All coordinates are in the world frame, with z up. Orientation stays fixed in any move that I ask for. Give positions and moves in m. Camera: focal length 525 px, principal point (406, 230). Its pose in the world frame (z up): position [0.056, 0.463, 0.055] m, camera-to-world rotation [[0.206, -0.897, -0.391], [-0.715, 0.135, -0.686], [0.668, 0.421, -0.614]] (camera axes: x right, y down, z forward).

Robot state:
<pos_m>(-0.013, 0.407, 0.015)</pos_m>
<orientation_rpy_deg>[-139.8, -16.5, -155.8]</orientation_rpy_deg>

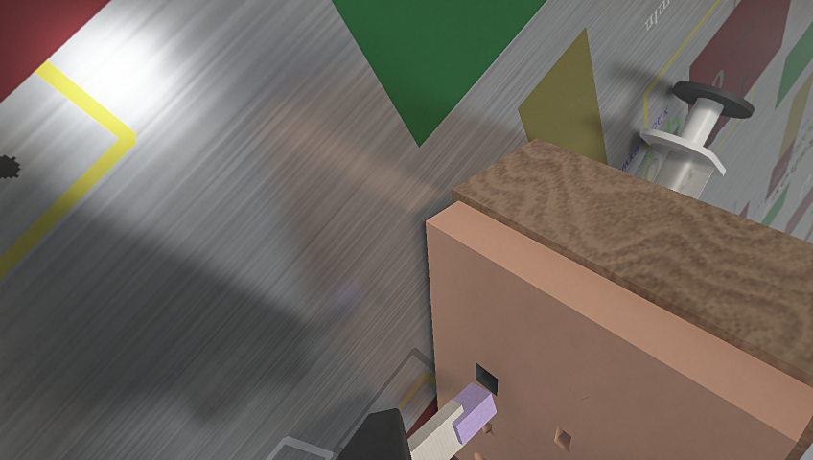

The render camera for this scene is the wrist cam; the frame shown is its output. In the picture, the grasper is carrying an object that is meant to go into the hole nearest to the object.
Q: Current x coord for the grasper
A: -0.013

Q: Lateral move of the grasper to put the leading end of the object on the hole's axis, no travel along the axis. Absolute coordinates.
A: (-0.014, 0.406, 0.012)
